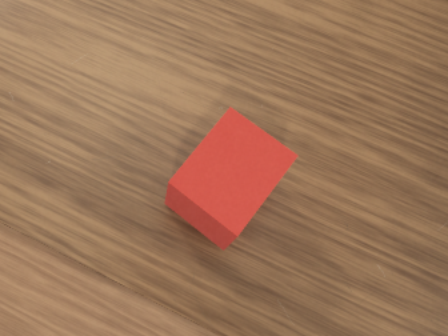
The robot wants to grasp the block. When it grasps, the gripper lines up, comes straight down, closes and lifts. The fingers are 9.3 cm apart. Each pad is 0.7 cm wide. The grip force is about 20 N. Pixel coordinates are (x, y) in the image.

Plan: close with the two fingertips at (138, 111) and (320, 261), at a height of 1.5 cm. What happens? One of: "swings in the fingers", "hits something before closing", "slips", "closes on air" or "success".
success
